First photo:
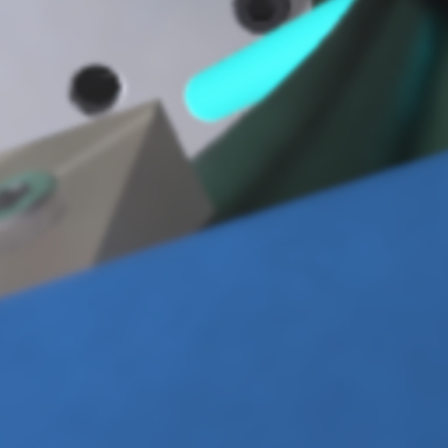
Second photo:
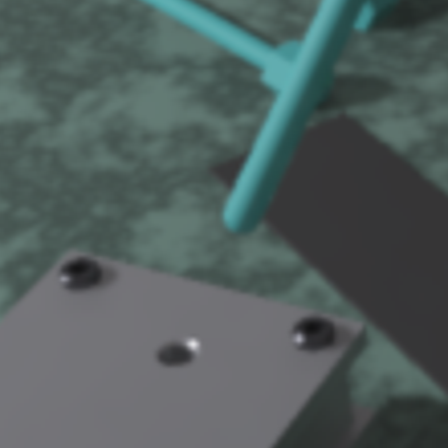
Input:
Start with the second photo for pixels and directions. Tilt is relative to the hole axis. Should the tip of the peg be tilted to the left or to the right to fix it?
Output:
The tip should be tilted to the right.

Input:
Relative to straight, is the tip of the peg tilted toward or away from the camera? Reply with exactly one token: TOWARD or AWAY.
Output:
TOWARD

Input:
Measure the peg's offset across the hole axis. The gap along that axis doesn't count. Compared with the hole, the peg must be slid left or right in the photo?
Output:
Left
